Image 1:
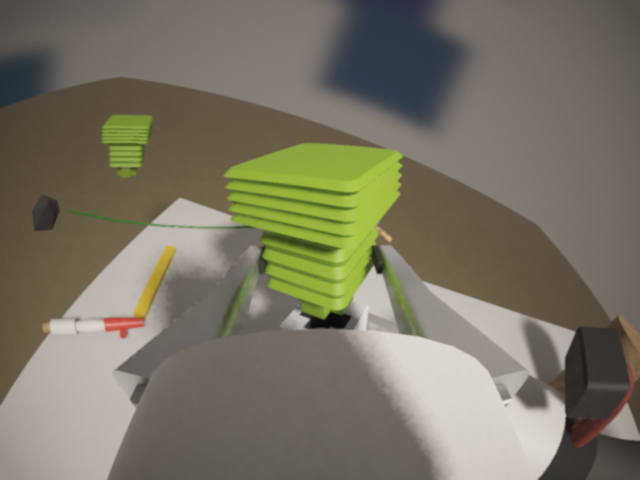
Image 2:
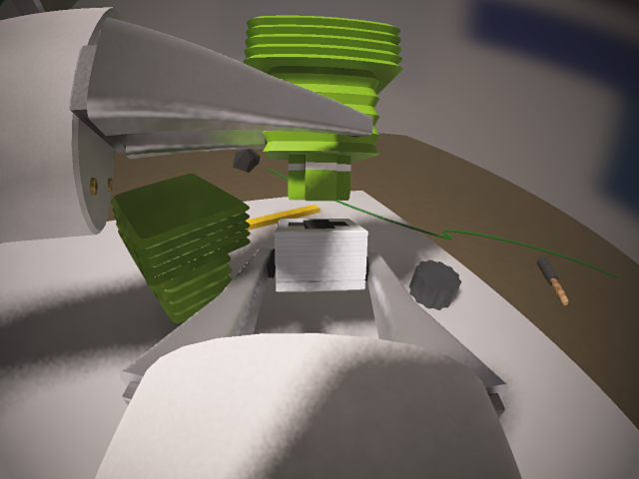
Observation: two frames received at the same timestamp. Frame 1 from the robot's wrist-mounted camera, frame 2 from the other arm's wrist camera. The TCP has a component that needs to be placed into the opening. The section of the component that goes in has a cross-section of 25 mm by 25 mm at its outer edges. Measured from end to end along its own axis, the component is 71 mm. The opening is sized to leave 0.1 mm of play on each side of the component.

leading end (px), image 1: [325, 300]
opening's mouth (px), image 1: [325, 315]
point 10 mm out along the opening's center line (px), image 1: [325, 301]
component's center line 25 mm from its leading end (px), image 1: [324, 258]
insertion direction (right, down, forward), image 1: [0.02, 0.87, 0.48]
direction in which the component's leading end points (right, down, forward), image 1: [0.03, 0.88, 0.48]
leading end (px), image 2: [318, 199]
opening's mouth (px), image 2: [317, 223]
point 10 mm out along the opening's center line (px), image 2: [318, 200]
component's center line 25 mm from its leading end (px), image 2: [318, 140]
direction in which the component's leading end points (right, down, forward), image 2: [-0.01, 0.98, 0.20]
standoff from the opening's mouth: 10.4 mm
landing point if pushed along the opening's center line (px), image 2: [317, 223]
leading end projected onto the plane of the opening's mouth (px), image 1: [325, 315]
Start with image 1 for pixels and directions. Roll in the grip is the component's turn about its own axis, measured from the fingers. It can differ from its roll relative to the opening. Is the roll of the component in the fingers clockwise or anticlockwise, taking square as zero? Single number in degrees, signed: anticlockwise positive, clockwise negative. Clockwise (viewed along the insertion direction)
-29
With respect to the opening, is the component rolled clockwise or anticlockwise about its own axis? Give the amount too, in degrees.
0°
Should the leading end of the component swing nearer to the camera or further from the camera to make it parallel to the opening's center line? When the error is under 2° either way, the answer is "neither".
neither
